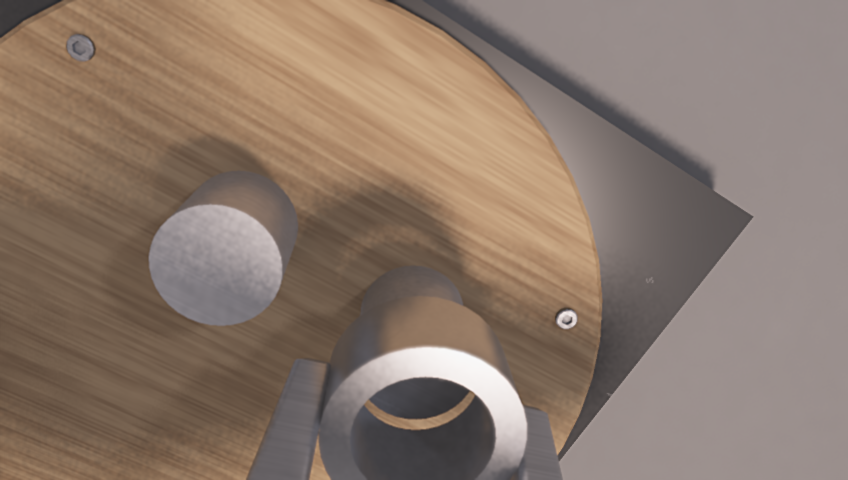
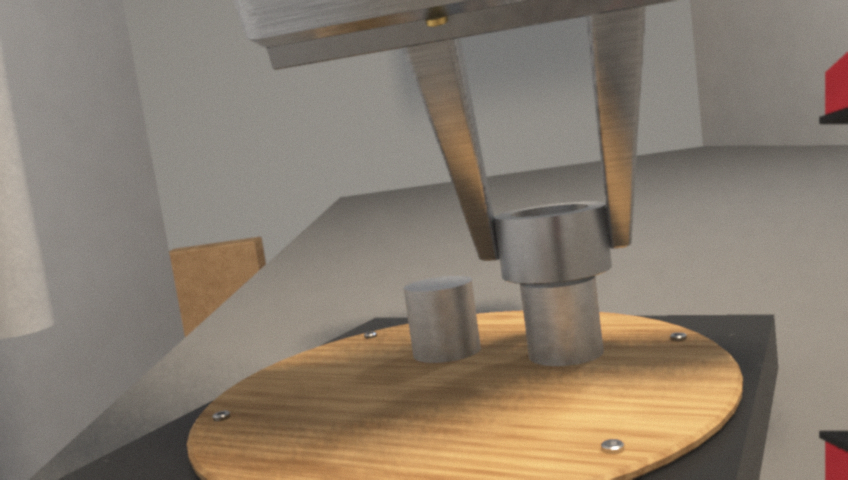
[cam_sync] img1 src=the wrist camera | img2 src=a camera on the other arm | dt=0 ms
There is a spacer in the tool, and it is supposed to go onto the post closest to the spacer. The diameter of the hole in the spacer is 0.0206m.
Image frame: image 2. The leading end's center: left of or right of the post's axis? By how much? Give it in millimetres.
0 mm
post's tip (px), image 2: (557, 279)
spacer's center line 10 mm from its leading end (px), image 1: (421, 412)
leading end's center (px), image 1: (417, 376)
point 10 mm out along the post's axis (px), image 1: (420, 402)
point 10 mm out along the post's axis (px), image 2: (552, 242)
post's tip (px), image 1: (417, 368)
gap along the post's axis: 2 mm
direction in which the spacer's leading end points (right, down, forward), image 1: [-0.06, -0.34, 0.94]
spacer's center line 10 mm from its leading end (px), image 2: (551, 234)
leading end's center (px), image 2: (556, 271)
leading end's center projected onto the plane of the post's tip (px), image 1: (417, 369)
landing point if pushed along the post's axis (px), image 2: (557, 279)
